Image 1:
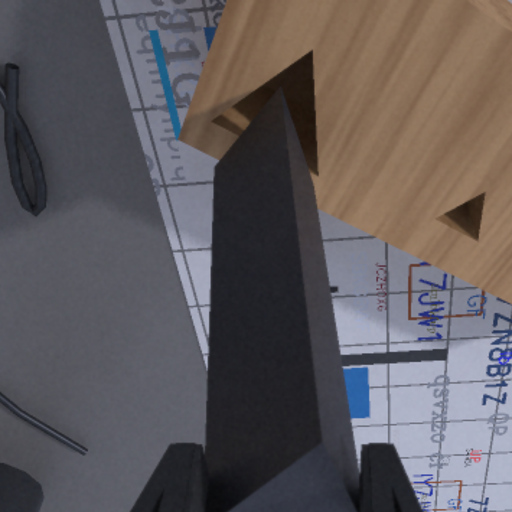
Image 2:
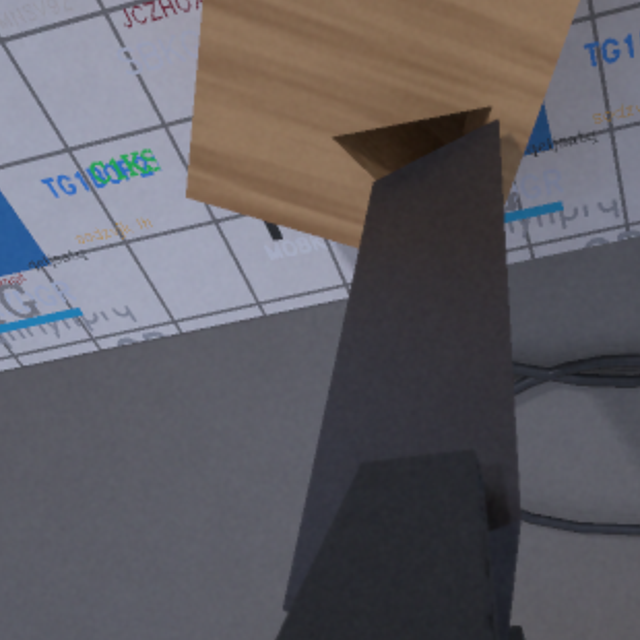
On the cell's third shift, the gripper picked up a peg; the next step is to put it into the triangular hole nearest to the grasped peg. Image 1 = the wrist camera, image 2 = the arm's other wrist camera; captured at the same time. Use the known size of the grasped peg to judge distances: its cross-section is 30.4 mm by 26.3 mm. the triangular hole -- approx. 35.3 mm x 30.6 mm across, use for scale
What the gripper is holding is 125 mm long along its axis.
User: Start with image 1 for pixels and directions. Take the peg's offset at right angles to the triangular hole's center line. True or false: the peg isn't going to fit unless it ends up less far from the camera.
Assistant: True
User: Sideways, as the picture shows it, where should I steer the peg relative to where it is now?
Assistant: Further right
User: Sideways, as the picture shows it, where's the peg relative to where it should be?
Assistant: Too far left
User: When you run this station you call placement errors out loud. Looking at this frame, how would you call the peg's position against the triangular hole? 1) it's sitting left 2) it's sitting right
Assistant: 1
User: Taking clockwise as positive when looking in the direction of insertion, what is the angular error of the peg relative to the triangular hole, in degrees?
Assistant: -15°
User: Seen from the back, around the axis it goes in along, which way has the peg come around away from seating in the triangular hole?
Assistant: Counterclockwise
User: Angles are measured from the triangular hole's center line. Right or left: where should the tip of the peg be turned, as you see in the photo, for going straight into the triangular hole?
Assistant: right
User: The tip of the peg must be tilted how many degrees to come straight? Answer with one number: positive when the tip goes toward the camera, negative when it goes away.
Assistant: -2°
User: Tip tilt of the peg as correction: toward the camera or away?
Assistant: As correction, the tip should be tilted 2° away from the camera.
